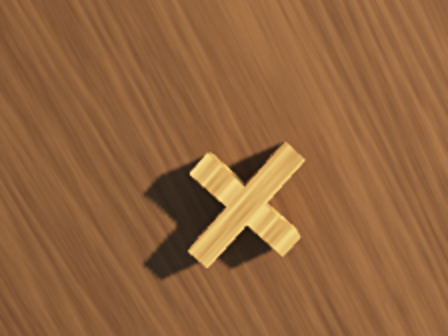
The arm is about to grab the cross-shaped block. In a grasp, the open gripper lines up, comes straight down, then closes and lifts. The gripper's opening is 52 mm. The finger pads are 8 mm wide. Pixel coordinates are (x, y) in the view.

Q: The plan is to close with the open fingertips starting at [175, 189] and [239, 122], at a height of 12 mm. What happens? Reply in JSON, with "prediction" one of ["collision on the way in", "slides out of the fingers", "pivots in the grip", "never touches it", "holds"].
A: {"prediction": "holds"}
